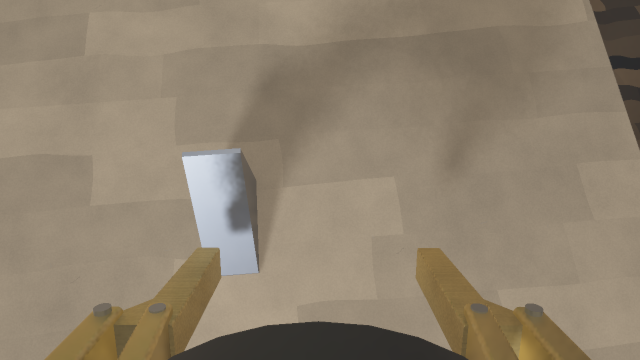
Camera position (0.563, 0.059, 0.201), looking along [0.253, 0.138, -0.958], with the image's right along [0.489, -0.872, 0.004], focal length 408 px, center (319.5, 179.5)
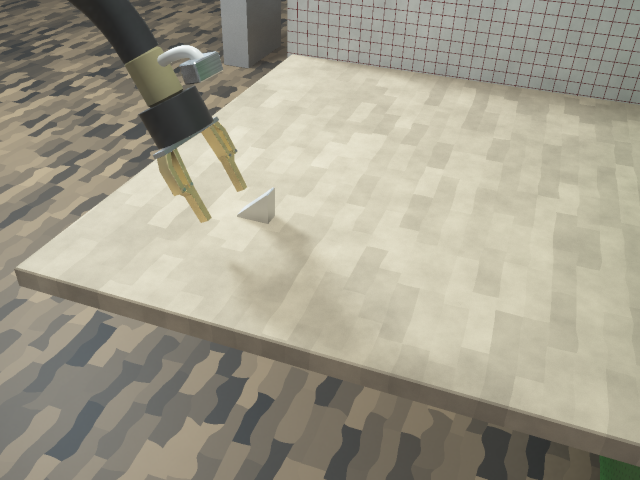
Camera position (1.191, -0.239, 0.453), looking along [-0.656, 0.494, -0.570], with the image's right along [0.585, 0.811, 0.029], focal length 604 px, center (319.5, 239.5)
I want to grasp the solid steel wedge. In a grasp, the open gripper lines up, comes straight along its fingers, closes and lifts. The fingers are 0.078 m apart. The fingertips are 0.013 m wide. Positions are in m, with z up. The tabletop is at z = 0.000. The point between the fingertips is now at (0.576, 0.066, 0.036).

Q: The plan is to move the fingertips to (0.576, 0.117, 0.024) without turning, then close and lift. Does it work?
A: Yes

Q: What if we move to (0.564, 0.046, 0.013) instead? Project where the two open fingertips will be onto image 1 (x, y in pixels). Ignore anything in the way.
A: (256, 316) and (434, 316)

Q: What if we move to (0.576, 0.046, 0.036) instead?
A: (264, 289) and (463, 289)

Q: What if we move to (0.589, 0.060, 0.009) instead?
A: (260, 250) and (427, 250)

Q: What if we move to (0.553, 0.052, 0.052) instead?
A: (207, 340) and (435, 340)

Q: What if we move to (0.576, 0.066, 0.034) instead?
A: (221, 263) and (415, 264)

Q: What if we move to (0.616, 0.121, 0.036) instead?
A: (166, 121) and (343, 121)

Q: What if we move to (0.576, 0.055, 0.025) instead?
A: (249, 279) and (435, 279)
